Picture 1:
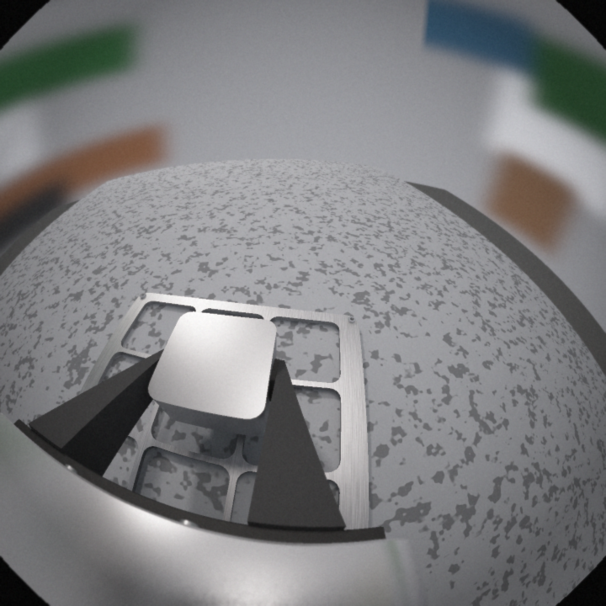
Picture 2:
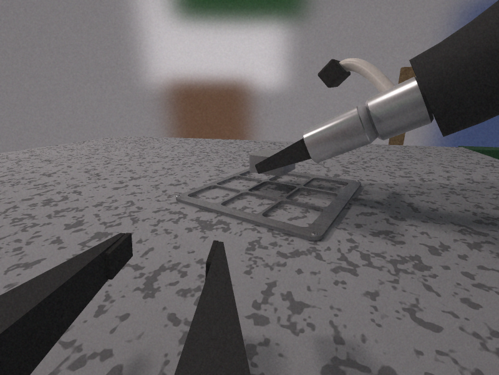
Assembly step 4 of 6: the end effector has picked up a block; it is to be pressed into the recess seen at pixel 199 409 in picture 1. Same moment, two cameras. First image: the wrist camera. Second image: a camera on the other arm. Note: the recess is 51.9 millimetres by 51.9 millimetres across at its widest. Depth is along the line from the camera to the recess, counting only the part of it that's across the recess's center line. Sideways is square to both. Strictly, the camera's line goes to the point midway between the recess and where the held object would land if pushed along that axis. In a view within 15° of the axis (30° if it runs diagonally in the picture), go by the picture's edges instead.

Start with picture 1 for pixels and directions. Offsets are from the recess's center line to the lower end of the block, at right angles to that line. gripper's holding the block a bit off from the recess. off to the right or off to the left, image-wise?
to the right
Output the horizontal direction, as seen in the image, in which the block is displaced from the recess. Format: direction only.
right
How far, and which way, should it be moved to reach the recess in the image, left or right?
19.0 mm left
